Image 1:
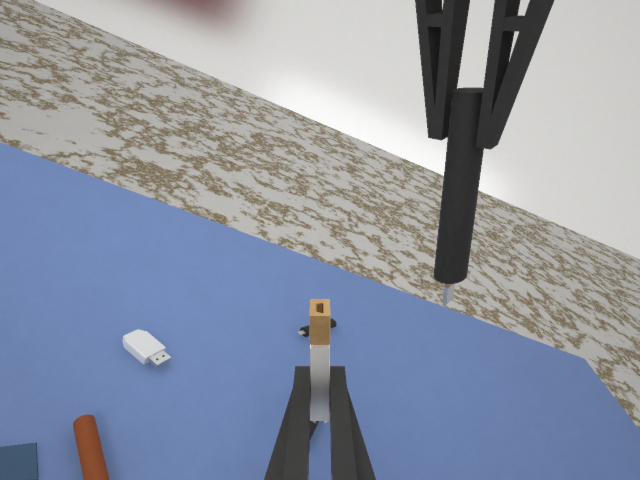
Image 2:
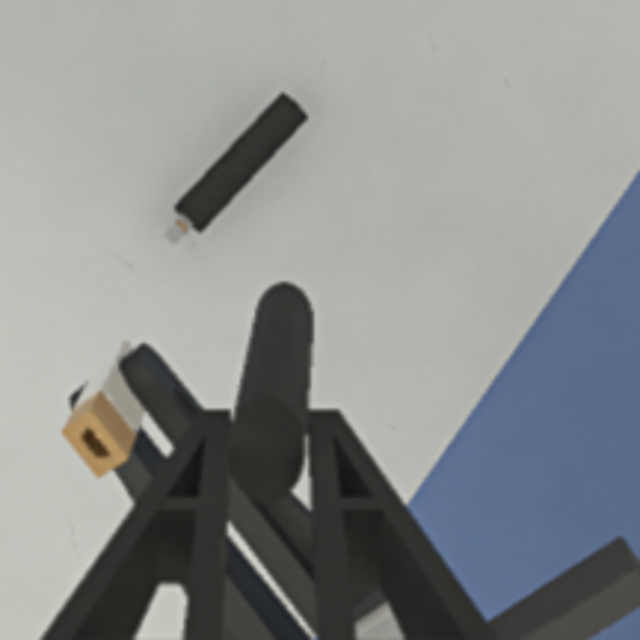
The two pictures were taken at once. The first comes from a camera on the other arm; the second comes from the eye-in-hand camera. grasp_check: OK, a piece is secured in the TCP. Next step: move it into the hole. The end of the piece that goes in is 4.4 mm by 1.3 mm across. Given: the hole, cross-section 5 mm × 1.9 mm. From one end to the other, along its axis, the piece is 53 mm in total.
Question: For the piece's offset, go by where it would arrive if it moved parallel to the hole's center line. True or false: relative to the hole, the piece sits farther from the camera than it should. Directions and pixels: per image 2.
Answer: False
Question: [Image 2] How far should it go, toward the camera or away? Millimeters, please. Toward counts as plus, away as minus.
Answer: -27.1 mm
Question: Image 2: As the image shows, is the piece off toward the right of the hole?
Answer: Yes
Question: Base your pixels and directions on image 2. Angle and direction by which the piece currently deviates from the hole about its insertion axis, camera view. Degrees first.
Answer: 37.1° clockwise
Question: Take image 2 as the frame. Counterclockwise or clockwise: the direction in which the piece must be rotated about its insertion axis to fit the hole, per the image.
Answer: counterclockwise
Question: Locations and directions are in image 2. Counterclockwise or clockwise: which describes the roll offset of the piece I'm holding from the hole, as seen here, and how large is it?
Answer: Clockwise, 37.1°.
